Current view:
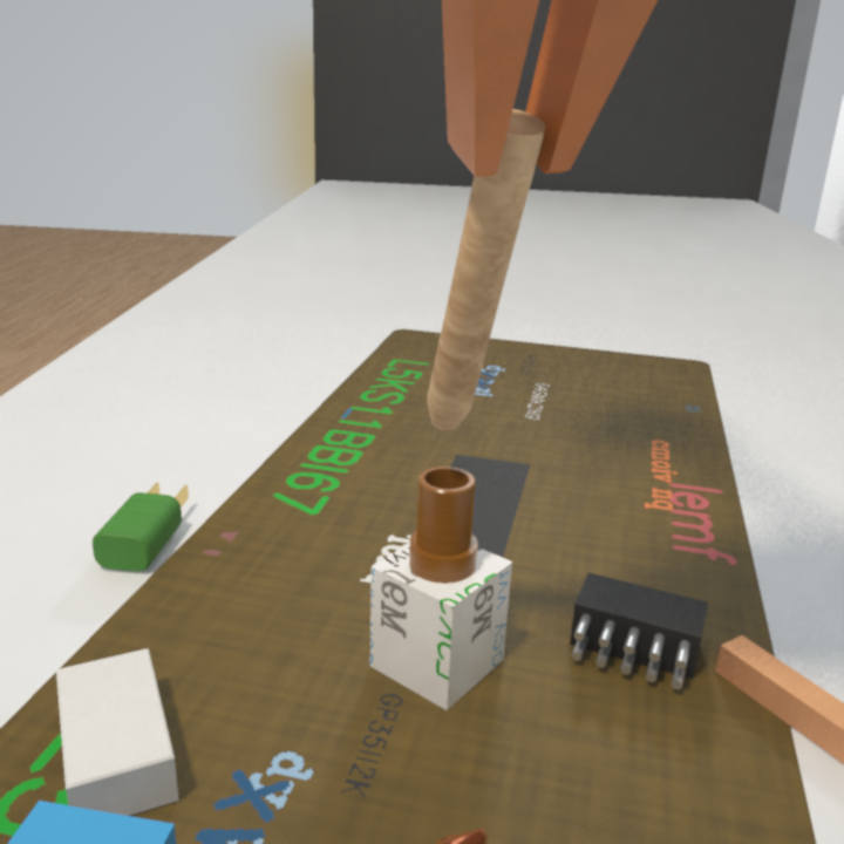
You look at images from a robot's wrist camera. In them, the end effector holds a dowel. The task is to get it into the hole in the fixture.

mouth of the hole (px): [446, 478]
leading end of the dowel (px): [444, 421]
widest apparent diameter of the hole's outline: 45 px
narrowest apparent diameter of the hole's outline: 20 px
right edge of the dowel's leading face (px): [458, 423]
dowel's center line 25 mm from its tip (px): [460, 355]
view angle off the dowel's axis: 48°
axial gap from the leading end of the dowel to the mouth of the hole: 16.9 mm
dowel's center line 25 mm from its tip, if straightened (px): [448, 339]
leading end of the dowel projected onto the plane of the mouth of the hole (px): [442, 472]

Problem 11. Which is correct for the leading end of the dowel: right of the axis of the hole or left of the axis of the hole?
left

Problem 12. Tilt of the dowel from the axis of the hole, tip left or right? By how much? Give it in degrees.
left, 8°

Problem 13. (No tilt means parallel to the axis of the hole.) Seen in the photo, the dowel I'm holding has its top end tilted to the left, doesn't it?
No

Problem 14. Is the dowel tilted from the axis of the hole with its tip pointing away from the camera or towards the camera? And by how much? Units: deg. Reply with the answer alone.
away, 20°

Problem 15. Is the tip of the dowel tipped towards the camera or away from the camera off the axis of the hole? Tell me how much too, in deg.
away, 20°

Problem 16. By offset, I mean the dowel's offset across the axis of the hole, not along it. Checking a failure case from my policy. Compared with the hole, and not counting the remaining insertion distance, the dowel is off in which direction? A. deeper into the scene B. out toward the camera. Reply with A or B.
A

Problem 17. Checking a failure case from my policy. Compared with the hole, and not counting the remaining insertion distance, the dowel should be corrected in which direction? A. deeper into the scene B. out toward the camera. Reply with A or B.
B
